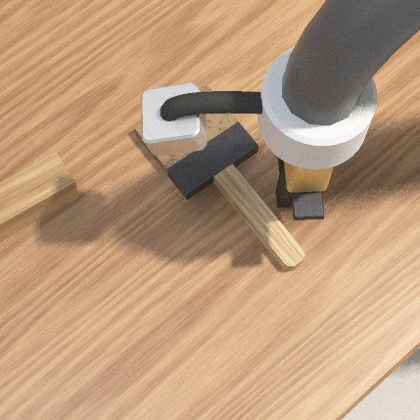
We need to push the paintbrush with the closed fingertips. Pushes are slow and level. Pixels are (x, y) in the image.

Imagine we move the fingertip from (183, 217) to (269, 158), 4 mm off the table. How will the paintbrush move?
It slides, and turns counterclockwise by about 40° (seen from above).
